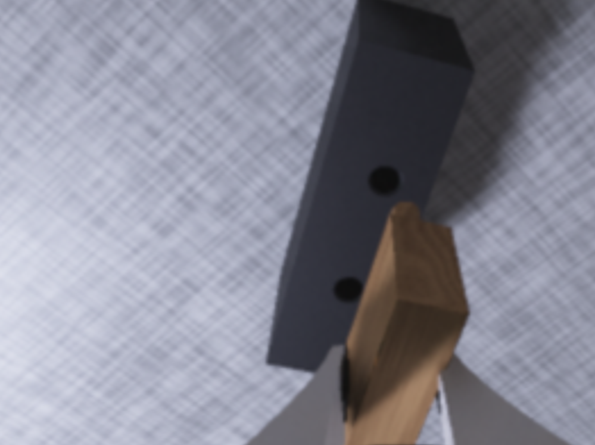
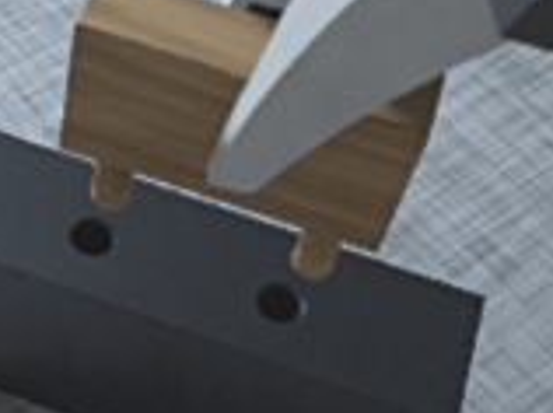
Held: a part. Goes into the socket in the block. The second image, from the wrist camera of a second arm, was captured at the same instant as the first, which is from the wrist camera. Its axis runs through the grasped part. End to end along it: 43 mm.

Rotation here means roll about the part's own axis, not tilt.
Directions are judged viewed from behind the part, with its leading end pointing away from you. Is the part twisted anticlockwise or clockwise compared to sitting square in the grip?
clockwise
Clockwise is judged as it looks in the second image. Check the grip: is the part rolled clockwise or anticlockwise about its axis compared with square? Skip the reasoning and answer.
clockwise
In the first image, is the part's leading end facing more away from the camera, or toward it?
away
